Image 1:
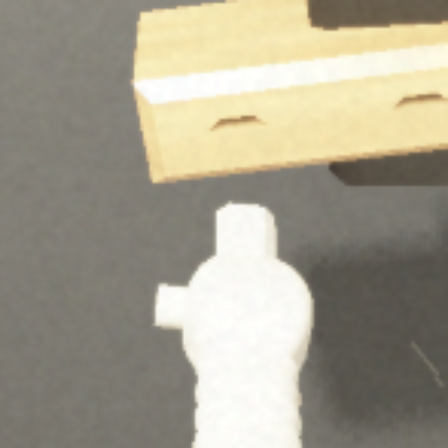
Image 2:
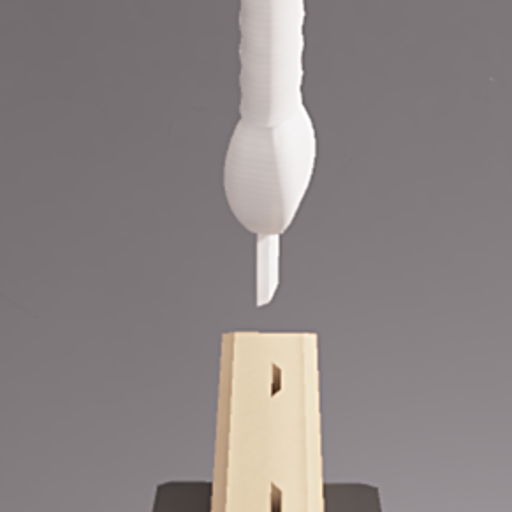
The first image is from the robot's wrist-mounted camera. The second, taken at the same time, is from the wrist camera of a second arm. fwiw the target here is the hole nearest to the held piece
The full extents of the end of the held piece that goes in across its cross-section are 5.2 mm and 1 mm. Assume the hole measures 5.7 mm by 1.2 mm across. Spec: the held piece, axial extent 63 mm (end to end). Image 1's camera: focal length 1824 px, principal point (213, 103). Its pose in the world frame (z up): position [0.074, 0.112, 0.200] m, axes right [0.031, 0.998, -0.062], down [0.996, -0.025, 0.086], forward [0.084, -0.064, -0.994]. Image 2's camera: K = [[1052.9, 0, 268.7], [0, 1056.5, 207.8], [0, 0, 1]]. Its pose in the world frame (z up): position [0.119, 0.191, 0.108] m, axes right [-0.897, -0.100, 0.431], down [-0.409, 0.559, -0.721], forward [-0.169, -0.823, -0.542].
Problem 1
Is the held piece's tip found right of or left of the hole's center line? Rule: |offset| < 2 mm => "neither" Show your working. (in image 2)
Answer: Tip at (268, 292), hole at (276, 379)
Gap along the axis ≈ 13.6 mm
Pushed straight in, it lands at (267, 383)
Its miss has a component of 8.8 px left
Scale that way ≈ 8.75 px/mm
Offset = 8.8 / 8.75 = 1.0 mm
Answer: neither
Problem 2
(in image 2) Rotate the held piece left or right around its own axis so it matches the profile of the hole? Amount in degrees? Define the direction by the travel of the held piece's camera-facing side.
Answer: right, 16°
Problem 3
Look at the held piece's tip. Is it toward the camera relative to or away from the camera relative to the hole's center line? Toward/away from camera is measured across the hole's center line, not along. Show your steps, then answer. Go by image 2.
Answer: Image 2: tip at (268, 292), hole at (276, 379)
Image 1: tip at (246, 209), hole at (236, 122)
Let g be the gap along the axis, d the offset away from image 2's camera, and s the offset to the right in image 2
s ≈ -1.0 mm
In image 2 it looks 9.1 mm out along the axis: 0.7 g + 0.71 d = 9.1
In image 1 it looks 0.9 mm across the axis (right is positive): -0.99 d - 0.14 s = 0.9
Solving: g = 13.8 mm, d = -0.8 mm
Answer: toward
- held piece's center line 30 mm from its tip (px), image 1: (248, 431)
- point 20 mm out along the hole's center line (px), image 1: (236, 241)
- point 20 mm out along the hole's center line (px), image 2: (279, 240)
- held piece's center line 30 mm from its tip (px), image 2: (271, 36)
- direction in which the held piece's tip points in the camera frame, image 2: [-0.01, 0.81, 0.59]
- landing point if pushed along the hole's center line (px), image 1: (245, 130)
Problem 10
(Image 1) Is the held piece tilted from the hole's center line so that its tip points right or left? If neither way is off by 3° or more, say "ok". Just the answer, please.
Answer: ok
